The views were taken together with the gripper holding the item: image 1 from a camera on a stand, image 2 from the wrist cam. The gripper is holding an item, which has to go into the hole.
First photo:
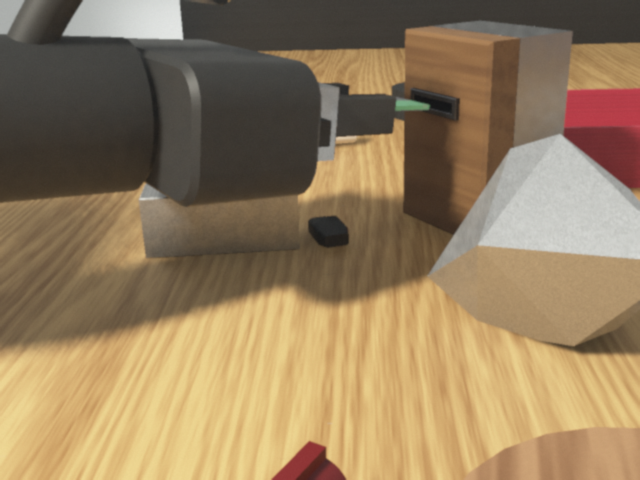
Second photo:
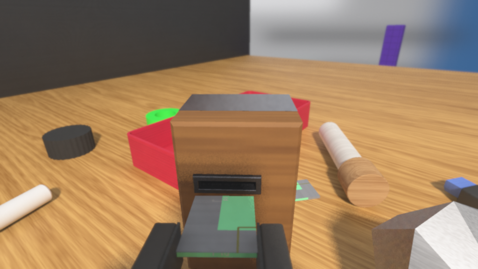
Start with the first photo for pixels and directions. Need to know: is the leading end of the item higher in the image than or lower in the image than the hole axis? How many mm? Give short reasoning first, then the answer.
Leading end at (411, 102), hole at (431, 104)
Gap along the axis ≈ 11.7 mm
Pushed straight in, it lands at (432, 99)
Its miss has a component of 4.6 px toward the top of the picture
Scale that way ≈ 2.29 px/mm
Offset = 4.6 / 2.29 = 2.0 mm
So: Higher, 2.0 mm
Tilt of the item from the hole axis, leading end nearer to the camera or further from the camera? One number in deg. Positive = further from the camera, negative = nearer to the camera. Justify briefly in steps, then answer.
If it were straight, the item would be seen about 53° from end-on
It's seen about 49° from end-on
Its back end leans 53 - 49 = 4° nearer to the camera, so its leading end points further from the camera
So: 4
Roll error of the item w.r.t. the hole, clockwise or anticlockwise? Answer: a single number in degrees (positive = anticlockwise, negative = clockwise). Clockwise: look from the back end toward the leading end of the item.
0
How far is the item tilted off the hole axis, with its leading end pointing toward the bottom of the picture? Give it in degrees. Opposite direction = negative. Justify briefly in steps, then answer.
Leading end at (411, 102)
10 mm back along its center line: (393, 103)
If it were straight, that would be at (392, 106)
The difference has a component of 2.5 px toward the top of the picture
At about 2.37 px/mm, that's 2.5 / 2.37 = 1.1 mm
Its back end leans asin(1.1 / 10) = 6° that way, so its leading end points toward the bottom of the picture
So: 6
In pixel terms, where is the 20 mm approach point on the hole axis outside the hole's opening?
(395, 110)
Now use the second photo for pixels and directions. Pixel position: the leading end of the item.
(224, 198)
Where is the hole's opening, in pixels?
(226, 185)
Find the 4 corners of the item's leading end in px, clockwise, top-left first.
(195, 195), (253, 195), (253, 200), (195, 200)
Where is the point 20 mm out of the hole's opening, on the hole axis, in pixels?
(222, 215)
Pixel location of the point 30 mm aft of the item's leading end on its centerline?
(217, 250)
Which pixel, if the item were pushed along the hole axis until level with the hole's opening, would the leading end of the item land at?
(227, 181)
